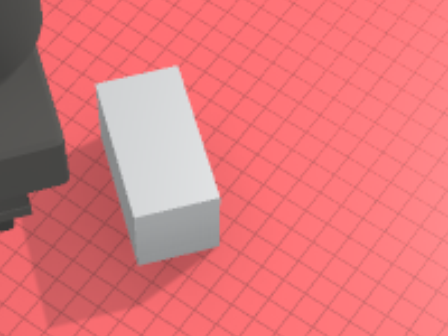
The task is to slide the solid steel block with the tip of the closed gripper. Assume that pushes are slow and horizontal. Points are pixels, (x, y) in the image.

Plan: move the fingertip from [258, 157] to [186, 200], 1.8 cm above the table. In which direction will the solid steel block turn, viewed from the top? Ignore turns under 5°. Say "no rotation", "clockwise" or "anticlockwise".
clockwise
